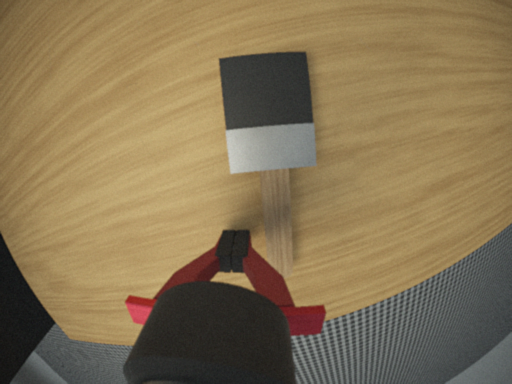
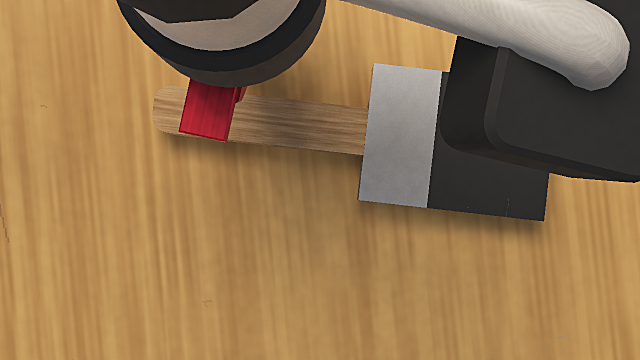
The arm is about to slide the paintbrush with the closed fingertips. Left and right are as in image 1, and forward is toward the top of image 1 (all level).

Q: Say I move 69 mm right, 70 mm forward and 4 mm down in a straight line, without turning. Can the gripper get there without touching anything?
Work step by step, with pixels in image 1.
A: Path of the gripper's tip: (236, 237) to (340, 136)
Height above the table: 6 mm to 2 mm
After 12 mm, a finger hits the paintbrush at (264, 225).
Answer: No.
